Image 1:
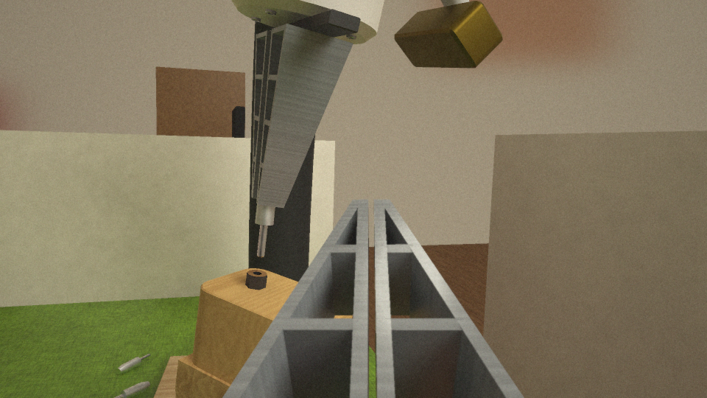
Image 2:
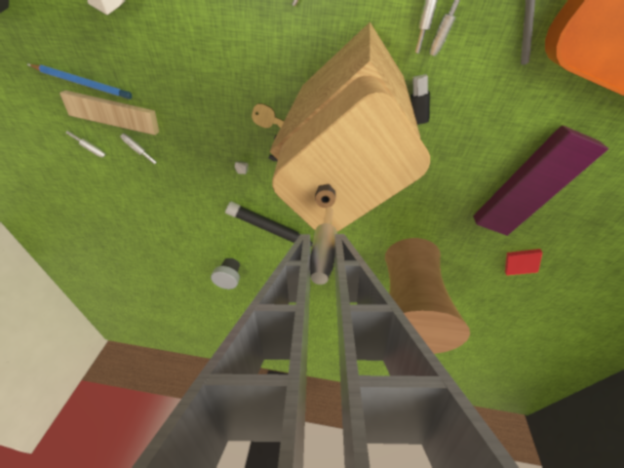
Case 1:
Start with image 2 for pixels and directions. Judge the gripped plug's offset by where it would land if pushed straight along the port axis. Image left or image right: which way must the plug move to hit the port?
Image left

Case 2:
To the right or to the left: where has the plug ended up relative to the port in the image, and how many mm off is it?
To the right, 1.8 mm

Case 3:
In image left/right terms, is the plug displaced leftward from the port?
No

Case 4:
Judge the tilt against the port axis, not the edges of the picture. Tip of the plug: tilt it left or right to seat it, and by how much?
Left by 5.9°

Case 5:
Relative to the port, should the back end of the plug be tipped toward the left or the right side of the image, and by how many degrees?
Toward the right side, 5.9 degrees

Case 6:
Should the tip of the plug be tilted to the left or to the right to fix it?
The tip should be tilted to the left.
